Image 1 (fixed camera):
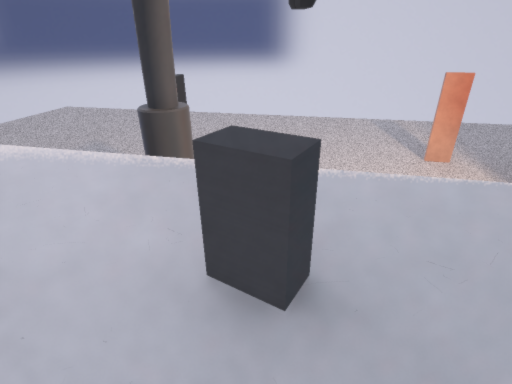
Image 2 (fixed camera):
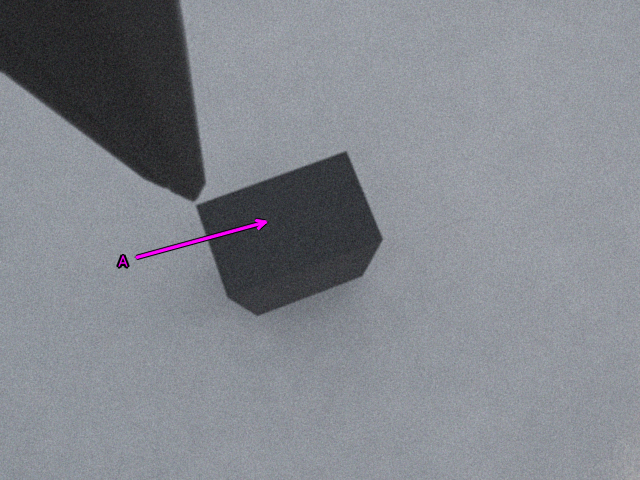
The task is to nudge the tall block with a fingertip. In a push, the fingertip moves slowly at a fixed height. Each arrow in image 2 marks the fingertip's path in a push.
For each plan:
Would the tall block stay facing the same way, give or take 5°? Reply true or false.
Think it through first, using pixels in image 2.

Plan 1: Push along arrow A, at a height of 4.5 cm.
Center of mass: (294, 247)
Path: (137, 257) to (265, 222)
Looking along the push, its line passes 1.2 cm left of the center of mass.
Pushing on the left turns it clockwise.
Answer: false
